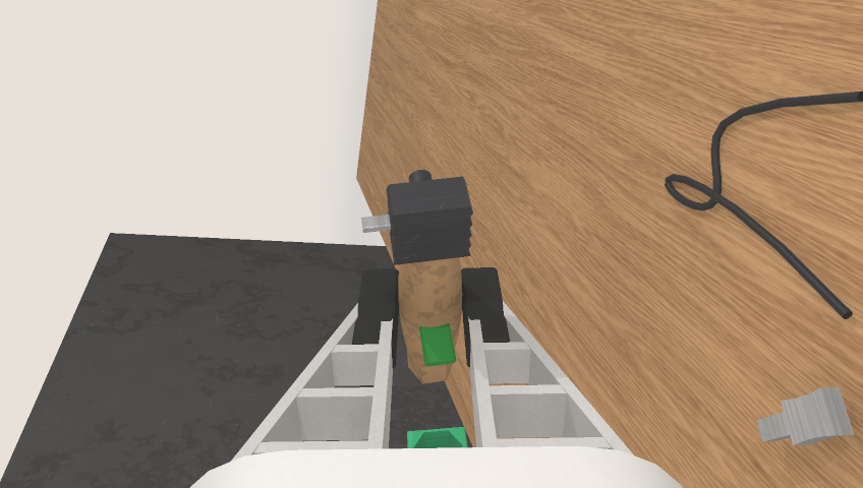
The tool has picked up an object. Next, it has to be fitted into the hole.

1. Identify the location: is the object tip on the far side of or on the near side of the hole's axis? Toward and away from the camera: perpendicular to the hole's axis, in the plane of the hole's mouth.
Far side

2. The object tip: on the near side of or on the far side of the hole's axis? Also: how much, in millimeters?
Far side, 2 mm

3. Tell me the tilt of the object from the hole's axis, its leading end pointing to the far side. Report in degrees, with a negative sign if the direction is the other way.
21

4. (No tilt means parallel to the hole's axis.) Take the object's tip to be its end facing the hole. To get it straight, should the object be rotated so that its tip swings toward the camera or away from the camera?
Toward the camera

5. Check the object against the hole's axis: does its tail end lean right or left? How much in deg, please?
Right, 1°

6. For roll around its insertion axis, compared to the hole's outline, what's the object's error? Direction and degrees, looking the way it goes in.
Counterclockwise 4°

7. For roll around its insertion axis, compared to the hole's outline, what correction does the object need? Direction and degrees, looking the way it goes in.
Clockwise 4°
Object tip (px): (431, 365)
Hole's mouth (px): (437, 447)
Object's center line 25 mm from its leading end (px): (430, 314)
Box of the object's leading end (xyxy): [410, 347, 452, 383]
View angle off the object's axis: 29°
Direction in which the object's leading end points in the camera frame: [0.01, 0.63, 0.78]
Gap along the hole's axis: 29 mm
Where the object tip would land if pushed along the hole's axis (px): (436, 441)
